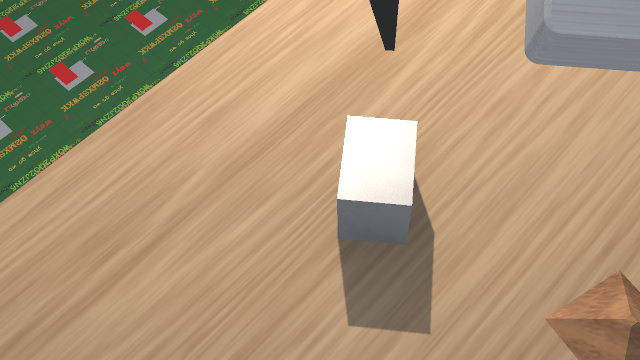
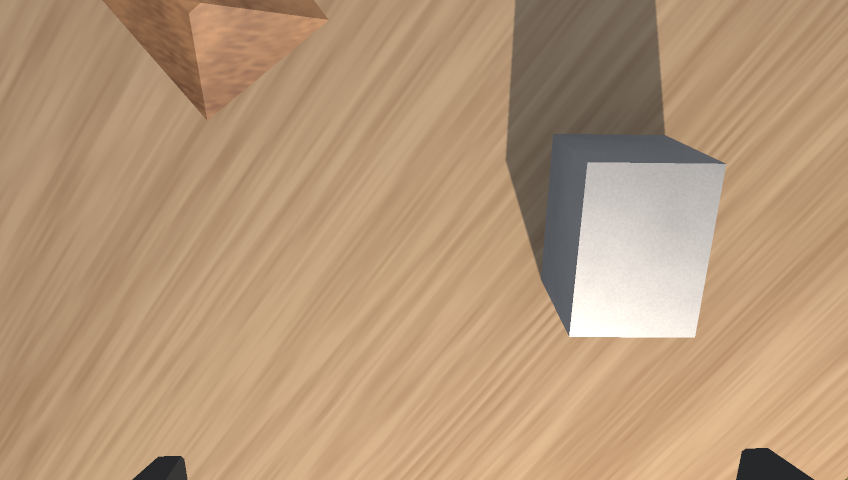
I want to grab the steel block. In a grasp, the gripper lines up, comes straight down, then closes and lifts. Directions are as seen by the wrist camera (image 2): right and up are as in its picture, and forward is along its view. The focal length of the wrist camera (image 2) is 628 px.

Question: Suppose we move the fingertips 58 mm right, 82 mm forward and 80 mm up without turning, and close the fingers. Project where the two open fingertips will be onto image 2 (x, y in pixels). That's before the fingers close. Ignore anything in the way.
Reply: (458, 139) and (788, 137)

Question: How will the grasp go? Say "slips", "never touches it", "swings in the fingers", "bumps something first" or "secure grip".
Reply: secure grip

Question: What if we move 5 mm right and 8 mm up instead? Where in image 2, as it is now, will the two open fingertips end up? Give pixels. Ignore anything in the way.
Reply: (214, 439) and (764, 432)
